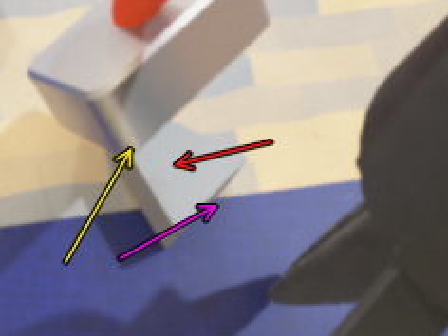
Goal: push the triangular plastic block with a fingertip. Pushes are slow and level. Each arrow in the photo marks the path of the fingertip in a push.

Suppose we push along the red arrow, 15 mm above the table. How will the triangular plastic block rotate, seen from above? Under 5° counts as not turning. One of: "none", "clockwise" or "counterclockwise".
clockwise
